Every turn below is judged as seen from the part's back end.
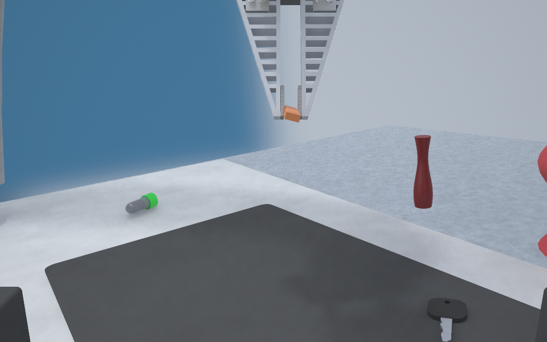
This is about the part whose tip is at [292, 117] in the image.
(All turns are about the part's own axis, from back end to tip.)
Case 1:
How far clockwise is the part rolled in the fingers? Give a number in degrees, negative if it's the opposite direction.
-14

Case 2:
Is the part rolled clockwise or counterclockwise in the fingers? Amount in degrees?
Counterclockwise, 14°
